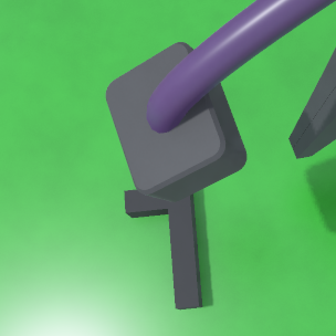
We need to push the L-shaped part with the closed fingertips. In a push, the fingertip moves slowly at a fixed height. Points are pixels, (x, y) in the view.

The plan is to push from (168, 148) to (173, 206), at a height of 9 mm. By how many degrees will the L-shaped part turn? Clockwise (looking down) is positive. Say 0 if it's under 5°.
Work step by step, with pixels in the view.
In the view, it goes mostly down.
The center of mass is at (175, 235).
The push's line passes through the center of mass.
Pushing down, through the center of mass, slides it with almost no turn.
Answer: 0
